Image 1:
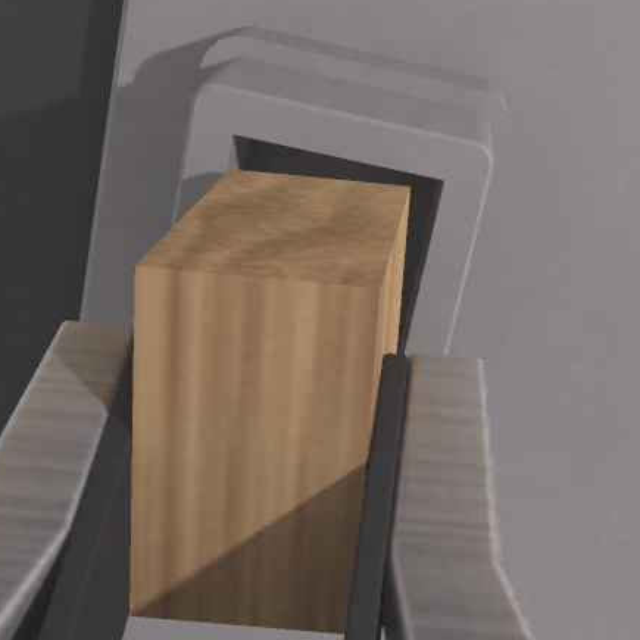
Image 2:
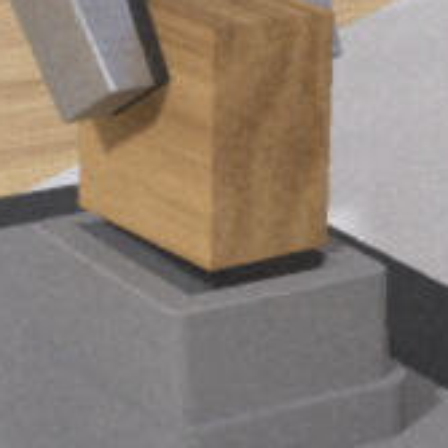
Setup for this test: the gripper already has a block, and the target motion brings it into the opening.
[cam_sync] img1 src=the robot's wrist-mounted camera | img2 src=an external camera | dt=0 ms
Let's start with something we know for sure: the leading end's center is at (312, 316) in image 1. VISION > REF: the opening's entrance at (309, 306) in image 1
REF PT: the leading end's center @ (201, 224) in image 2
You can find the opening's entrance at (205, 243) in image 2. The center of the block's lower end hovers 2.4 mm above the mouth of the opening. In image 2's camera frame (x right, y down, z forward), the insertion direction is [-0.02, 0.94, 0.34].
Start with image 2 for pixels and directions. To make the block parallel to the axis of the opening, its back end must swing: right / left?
left
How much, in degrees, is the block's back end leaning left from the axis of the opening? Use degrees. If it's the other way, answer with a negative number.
-3
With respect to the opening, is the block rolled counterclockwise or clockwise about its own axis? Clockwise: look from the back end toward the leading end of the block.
counterclockwise
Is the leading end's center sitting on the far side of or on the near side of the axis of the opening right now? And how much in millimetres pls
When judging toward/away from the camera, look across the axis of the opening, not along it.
0.3 mm to the near side
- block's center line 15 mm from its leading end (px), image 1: (281, 386)
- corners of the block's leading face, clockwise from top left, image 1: (230, 169), (410, 186), (388, 454), (219, 439)
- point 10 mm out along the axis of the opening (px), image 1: (294, 353)
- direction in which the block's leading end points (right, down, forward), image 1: [0.00, -0.27, 0.96]
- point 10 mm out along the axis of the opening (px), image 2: (202, 158)
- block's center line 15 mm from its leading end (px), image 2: (203, 96)
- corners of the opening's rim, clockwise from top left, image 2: (73, 224), (219, 197), (343, 263), (189, 296)
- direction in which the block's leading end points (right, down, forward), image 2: [-0.07, 0.94, 0.34]
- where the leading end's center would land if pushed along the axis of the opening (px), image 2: (202, 244)
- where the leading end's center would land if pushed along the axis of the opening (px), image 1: (315, 306)
